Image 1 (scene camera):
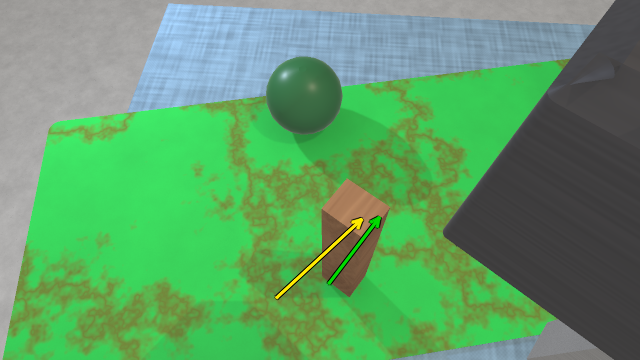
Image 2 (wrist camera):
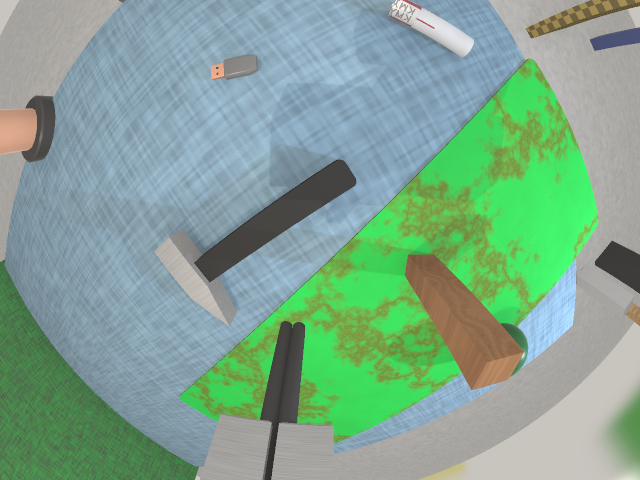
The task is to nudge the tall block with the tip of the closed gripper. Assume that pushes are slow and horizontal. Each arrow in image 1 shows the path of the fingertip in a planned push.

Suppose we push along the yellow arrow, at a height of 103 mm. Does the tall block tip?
Yes
